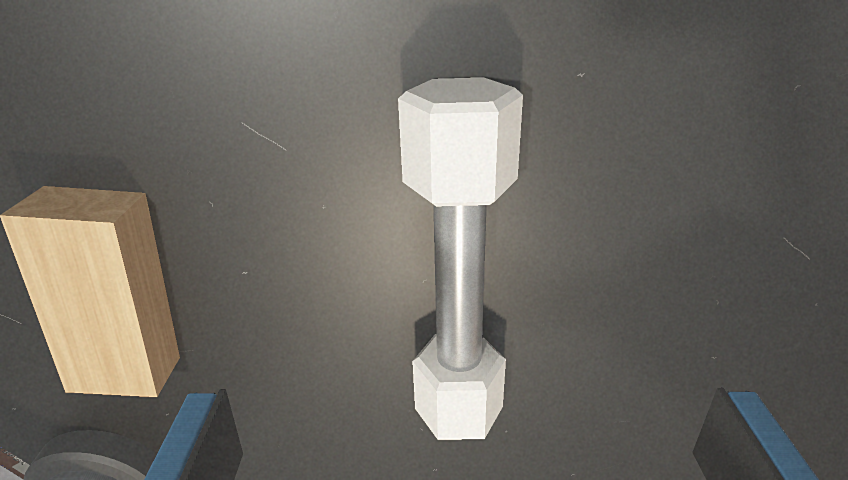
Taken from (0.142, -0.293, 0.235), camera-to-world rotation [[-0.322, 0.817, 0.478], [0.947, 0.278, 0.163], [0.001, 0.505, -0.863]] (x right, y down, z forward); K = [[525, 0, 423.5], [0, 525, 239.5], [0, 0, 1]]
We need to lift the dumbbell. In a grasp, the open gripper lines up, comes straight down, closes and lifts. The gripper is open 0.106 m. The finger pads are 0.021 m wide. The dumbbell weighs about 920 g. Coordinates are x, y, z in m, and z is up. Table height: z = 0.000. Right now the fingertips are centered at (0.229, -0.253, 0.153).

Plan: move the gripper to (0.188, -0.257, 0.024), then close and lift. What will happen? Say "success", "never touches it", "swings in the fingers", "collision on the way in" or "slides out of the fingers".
slides out of the fingers

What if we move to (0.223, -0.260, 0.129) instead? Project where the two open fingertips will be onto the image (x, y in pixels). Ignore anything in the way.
(241, 325) and (651, 324)

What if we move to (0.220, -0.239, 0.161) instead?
(298, 439) and (802, 437)
